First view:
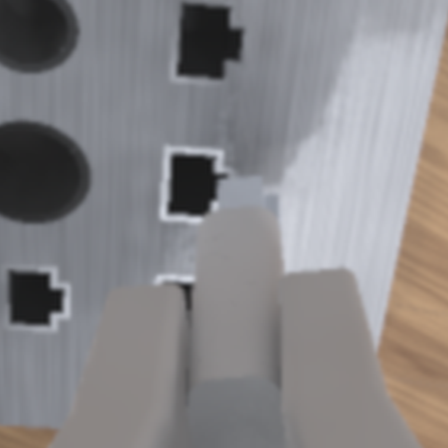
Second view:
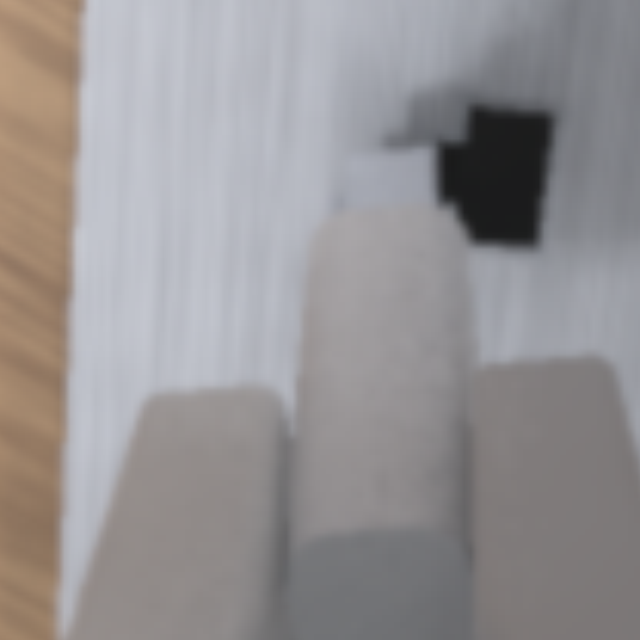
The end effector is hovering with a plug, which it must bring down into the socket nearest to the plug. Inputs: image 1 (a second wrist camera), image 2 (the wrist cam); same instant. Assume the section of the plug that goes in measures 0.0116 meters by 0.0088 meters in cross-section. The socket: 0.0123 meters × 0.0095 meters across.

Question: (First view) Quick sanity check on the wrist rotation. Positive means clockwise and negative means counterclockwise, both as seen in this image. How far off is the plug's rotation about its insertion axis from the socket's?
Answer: -12°

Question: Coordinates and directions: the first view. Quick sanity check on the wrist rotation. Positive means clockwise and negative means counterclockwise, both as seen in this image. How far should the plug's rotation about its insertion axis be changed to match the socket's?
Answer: 12°

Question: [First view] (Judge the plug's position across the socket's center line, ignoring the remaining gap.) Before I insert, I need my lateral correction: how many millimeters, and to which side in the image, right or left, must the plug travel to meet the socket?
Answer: 8.4 mm, left

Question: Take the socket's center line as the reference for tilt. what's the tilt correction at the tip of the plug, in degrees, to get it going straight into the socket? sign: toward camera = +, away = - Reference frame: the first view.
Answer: +6°

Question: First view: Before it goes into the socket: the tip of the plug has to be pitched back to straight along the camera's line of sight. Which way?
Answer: Toward the lens
